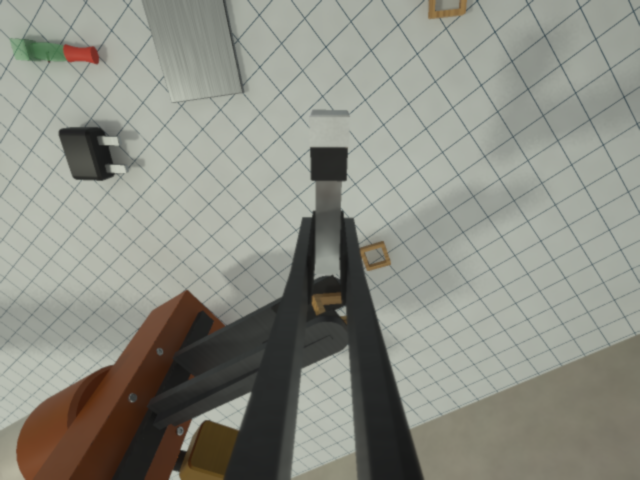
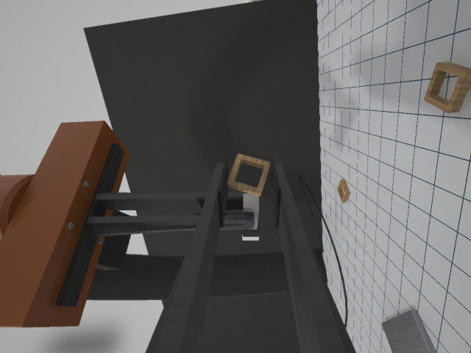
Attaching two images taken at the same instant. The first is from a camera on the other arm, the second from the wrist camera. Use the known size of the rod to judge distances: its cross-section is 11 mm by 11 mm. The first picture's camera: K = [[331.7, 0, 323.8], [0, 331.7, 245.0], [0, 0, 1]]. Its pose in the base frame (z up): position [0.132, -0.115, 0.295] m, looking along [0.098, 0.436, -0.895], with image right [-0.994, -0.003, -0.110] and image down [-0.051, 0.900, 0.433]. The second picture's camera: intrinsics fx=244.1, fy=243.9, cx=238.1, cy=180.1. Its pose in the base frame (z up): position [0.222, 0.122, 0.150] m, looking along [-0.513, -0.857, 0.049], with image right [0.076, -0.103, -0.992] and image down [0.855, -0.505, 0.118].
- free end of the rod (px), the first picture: (327, 267)
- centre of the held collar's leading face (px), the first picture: (337, 305)
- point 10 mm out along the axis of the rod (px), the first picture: (327, 283)
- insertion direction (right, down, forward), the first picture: [0.01, -0.87, -0.50]
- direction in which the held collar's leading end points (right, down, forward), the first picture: [0.14, -0.86, -0.49]
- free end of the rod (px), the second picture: (251, 200)
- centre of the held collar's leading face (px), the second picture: (249, 176)
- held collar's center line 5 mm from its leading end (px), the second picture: (249, 173)
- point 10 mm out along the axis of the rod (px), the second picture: (251, 193)
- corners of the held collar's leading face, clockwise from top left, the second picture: (238, 157), (270, 166), (260, 197), (226, 187)
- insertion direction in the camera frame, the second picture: [0.04, 0.50, 0.86]
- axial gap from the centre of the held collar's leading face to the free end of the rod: 23.0 mm
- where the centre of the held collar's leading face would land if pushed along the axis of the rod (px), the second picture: (249, 193)
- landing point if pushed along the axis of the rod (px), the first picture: (339, 269)
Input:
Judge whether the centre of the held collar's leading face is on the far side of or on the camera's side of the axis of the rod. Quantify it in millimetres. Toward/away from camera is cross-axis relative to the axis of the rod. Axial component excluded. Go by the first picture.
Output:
camera's side, 1.3 mm
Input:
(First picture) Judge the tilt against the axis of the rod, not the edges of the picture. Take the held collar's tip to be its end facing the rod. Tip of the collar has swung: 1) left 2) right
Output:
2
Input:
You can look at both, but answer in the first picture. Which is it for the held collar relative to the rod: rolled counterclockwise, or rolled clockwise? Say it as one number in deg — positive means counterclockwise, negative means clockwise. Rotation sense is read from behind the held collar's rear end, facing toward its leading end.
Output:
-18
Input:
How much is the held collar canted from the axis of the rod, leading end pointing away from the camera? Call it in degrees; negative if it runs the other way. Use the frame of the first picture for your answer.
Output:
0
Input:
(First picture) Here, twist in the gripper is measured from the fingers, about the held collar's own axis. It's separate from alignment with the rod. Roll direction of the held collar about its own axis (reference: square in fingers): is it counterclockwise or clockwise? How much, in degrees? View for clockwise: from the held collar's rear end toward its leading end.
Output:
clockwise, 18 deg
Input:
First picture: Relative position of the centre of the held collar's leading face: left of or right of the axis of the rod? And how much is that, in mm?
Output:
right, 5.9 mm
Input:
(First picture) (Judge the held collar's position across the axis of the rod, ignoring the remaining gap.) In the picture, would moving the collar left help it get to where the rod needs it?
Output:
Yes
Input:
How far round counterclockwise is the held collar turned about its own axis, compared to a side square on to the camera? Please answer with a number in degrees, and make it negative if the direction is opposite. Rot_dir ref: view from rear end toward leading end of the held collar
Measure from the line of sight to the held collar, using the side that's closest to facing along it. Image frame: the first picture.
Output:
-27
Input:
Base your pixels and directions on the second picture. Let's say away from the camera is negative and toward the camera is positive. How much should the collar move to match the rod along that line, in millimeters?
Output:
+5.8 mm
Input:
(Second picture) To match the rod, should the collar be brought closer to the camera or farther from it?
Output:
Closer
